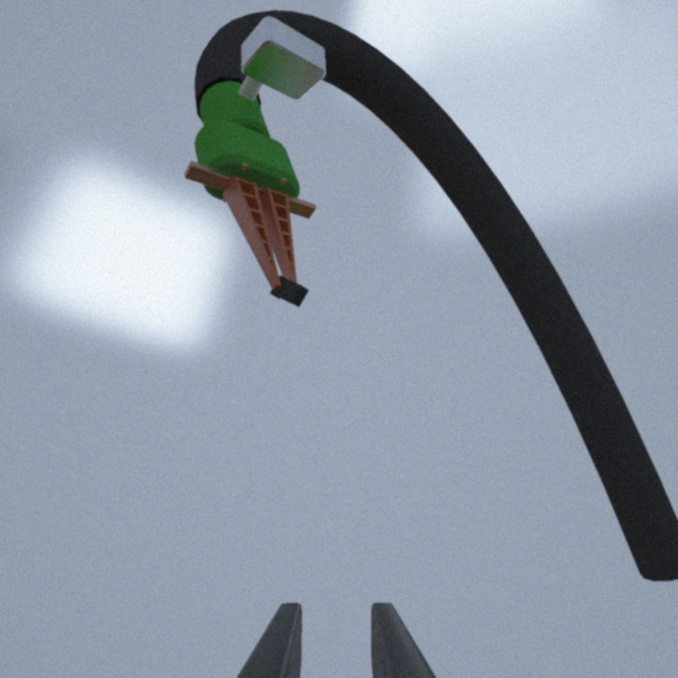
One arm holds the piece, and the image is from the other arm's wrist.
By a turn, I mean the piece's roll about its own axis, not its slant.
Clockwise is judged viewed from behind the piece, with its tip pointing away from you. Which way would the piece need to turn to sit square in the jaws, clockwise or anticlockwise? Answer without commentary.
clockwise
